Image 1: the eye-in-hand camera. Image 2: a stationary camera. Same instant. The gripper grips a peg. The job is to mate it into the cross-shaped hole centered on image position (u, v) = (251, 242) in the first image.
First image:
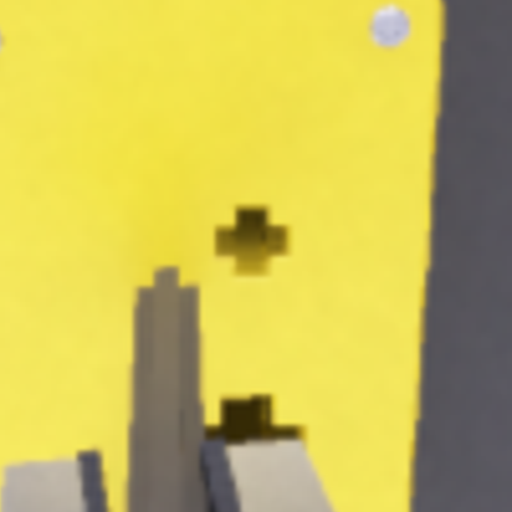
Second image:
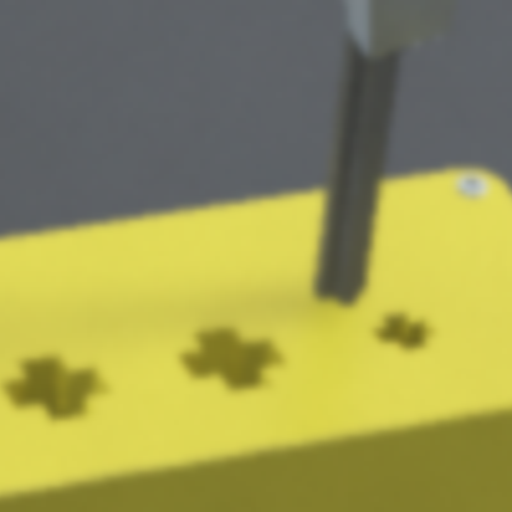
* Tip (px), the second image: (338,294)
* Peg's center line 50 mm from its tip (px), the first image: (166,501)
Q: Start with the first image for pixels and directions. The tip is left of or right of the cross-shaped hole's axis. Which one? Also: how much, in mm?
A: Left, 9.7 mm
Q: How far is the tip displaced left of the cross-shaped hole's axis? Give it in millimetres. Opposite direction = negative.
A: 9.7
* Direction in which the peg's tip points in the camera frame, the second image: [-0.06, 0.73, 0.68]
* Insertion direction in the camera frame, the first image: [0.09, -0.49, 0.87]
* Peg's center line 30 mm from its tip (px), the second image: (364,105)
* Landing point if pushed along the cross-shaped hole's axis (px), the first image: (167,293)
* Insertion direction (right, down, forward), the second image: [-0.07, 0.72, 0.69]
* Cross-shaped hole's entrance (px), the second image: (403,330)
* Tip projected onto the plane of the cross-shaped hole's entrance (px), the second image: (337,298)
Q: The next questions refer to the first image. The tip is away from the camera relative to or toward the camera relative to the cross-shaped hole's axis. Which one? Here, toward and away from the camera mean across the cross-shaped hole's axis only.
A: Away
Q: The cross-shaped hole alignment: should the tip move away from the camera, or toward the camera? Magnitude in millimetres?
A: Toward, 4.9 mm
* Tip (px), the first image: (167,296)
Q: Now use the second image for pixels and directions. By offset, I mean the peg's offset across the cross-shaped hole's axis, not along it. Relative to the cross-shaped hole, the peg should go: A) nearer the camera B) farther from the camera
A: A
